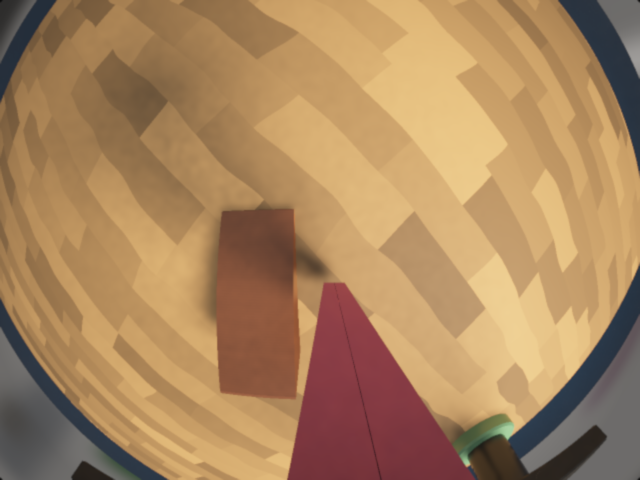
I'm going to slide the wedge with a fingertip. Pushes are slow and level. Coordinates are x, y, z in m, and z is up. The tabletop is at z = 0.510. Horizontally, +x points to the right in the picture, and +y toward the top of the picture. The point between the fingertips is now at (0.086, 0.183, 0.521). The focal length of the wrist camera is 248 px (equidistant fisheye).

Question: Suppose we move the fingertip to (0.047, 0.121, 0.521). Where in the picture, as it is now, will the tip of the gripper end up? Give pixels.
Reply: (274, 369)

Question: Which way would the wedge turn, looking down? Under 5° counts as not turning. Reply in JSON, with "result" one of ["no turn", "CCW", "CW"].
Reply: {"result": "CW"}
